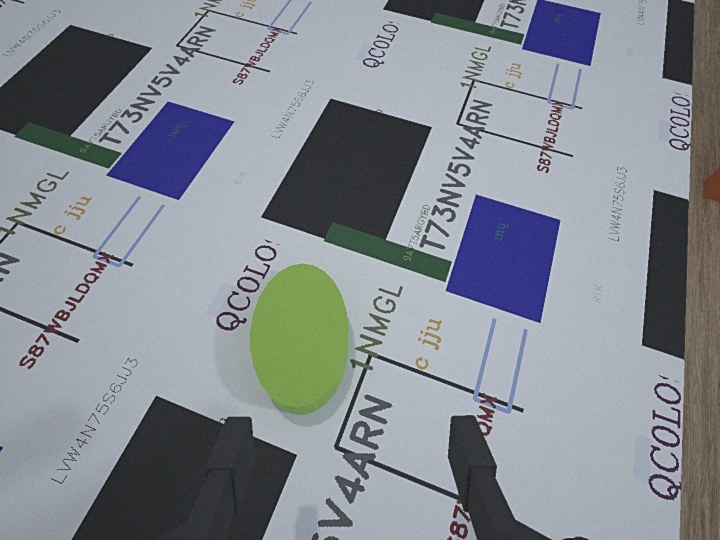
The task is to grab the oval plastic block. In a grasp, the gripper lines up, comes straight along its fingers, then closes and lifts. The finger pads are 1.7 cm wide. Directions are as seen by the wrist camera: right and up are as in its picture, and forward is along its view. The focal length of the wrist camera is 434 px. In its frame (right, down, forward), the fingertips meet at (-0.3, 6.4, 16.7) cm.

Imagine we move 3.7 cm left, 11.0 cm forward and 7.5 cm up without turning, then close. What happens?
The fingers miss it, and close on air.

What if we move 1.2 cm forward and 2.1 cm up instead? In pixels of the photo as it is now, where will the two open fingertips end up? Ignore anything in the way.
(261, 376) and (442, 375)

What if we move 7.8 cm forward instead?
(287, 384) and (420, 384)
